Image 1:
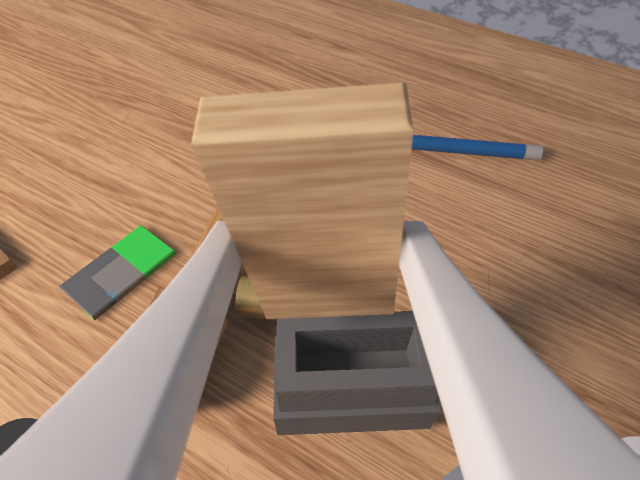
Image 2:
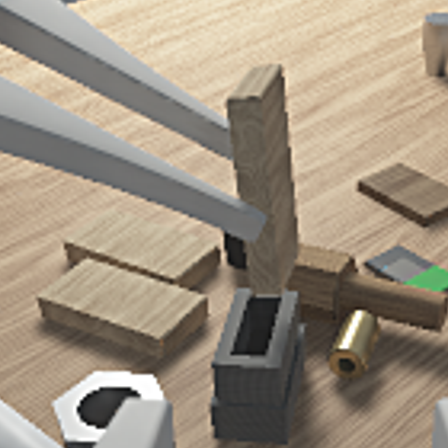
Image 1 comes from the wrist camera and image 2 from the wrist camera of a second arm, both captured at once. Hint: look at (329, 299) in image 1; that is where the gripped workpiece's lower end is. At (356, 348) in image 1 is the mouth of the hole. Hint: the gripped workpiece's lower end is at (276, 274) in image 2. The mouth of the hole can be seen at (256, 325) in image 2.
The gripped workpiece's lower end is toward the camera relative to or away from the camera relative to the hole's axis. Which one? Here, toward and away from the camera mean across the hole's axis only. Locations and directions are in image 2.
away
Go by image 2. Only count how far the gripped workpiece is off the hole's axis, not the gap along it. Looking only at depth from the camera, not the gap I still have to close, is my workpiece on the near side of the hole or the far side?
It's on the far side.
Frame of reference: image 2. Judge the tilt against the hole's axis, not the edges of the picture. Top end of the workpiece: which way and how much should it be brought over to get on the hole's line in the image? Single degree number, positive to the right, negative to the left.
3°
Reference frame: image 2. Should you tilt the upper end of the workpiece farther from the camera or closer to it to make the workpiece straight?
closer
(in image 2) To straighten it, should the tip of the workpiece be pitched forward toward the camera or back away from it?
The tip should be pitched back away from the camera.
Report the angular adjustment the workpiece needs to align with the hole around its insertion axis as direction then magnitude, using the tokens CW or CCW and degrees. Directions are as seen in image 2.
CCW 2
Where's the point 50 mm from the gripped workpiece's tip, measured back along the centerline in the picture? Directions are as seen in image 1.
(312, 185)
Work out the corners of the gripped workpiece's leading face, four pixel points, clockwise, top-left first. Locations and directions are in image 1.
(271, 287), (387, 282), (390, 312), (269, 317)
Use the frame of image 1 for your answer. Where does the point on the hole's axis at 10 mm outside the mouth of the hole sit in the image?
(358, 333)
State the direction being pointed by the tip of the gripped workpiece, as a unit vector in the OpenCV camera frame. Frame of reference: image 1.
[0.08, 0.54, 0.84]
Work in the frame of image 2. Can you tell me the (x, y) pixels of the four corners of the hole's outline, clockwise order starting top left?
(248, 296), (281, 298), (266, 357), (230, 354)
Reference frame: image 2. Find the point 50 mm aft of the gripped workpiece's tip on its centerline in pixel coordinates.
(261, 139)
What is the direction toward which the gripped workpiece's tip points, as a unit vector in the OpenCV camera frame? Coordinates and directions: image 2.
[0.08, 0.78, 0.62]
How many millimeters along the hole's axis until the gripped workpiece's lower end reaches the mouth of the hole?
17.8 mm
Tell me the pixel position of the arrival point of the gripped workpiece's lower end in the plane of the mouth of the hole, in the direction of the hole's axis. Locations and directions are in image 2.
(278, 314)
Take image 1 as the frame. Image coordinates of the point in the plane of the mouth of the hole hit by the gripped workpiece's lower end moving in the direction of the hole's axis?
(328, 329)
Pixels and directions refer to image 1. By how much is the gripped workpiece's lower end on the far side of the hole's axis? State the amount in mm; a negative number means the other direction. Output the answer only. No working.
5.7
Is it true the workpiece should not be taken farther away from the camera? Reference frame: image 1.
Yes
